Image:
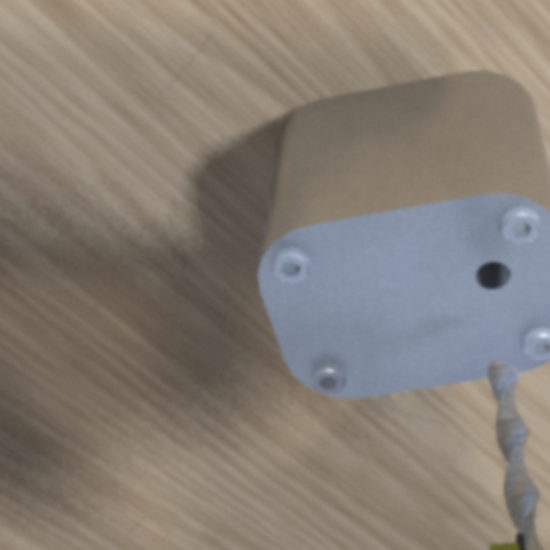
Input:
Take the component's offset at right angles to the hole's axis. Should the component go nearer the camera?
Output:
Yes
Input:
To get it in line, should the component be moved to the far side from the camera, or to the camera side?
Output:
To the camera side, 4.6 mm.
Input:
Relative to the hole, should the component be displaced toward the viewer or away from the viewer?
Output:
Toward the viewer
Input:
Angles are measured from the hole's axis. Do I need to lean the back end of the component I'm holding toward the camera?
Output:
No.
